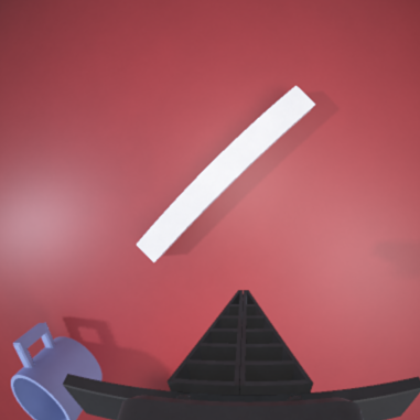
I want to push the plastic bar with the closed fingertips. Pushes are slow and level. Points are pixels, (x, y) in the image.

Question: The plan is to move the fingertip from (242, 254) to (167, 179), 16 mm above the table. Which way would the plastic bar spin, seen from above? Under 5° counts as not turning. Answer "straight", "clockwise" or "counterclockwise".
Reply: clockwise
